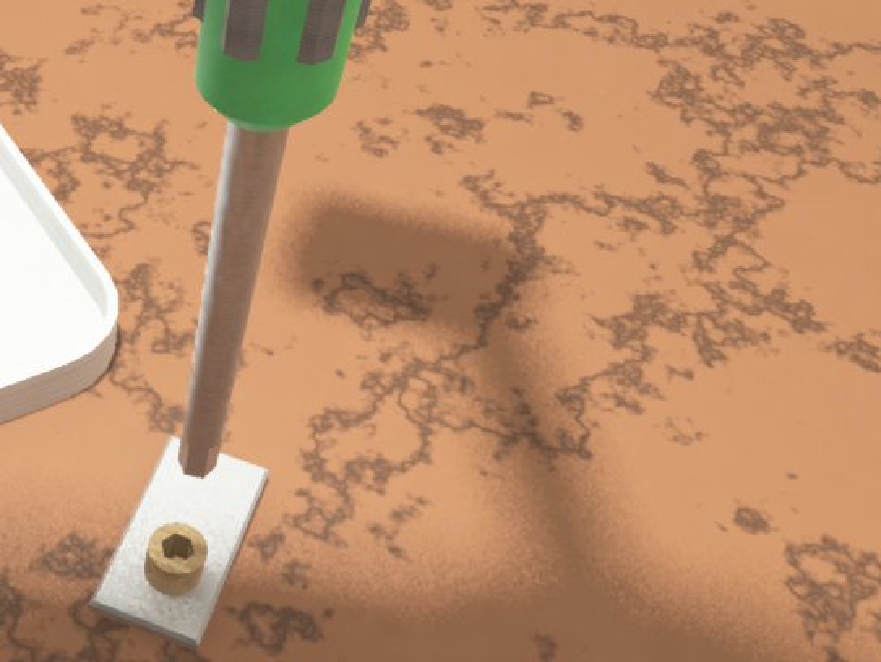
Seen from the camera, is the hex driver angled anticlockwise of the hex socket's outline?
Yes
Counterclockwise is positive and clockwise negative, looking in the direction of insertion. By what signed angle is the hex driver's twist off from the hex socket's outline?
+9.4°
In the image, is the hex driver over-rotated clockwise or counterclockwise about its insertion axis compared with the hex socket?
counterclockwise
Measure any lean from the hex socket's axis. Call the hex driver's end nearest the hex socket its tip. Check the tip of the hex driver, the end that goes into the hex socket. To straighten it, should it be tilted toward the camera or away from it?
Toward the camera
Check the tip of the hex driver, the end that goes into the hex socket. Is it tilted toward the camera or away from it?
Away from it
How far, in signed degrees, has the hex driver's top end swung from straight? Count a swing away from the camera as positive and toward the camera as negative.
-2.7°
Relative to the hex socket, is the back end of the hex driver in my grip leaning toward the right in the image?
No
